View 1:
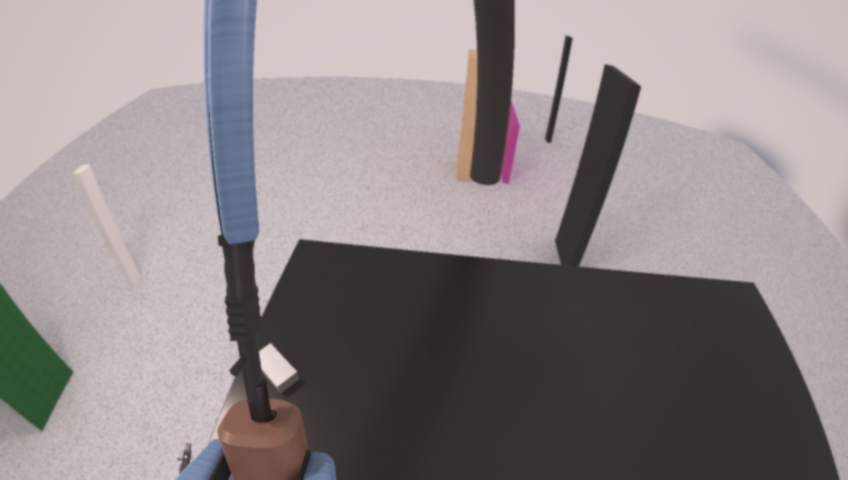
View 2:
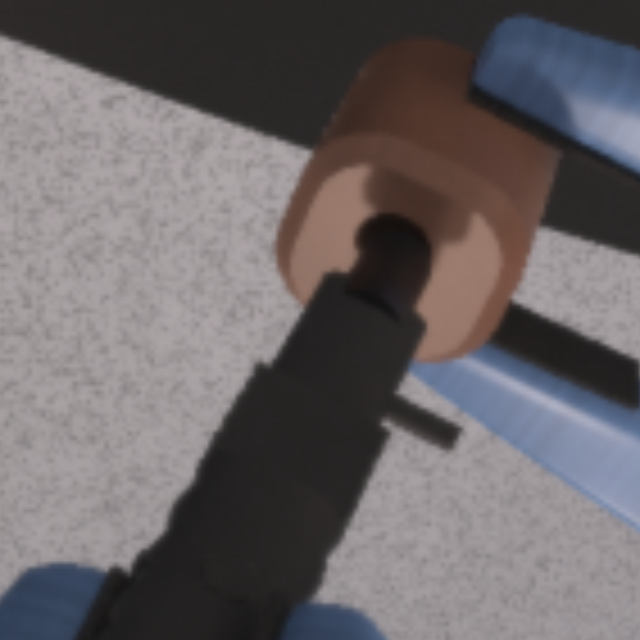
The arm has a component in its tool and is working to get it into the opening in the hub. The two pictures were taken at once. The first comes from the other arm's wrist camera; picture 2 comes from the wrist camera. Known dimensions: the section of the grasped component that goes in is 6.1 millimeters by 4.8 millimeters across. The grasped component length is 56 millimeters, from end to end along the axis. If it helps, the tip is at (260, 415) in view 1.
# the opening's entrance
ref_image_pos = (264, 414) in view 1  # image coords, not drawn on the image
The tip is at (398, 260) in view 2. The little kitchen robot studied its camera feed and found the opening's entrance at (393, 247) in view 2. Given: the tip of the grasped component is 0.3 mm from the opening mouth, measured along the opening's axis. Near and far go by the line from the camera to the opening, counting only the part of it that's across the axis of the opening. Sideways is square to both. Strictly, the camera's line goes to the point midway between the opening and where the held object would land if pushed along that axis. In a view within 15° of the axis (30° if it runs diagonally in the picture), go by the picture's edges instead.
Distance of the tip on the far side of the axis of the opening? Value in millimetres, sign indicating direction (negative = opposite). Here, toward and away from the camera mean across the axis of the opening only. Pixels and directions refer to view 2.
0.8

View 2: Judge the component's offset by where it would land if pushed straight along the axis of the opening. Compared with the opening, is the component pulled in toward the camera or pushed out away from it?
Pushed out

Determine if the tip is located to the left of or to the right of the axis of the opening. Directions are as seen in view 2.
Right

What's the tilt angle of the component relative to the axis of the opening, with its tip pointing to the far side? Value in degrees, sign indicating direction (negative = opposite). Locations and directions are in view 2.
1.5

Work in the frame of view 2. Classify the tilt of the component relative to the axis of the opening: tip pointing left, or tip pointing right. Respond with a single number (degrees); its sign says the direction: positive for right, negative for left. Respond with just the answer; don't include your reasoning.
2.8

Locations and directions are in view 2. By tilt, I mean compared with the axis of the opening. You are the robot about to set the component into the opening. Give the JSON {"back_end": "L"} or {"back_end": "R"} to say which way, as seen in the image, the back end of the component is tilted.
{"back_end": "L"}
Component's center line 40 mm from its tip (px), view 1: (239, 260)
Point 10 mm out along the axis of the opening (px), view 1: (256, 382)
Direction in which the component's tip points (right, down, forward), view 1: [-0.01, 0.99, 0.14]
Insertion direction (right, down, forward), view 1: [0.01, 0.98, 0.19]
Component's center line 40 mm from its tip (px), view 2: (237, 564)
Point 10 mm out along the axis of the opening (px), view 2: (363, 314)
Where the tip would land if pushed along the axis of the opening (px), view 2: (398, 258)
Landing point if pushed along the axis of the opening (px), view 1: (260, 416)
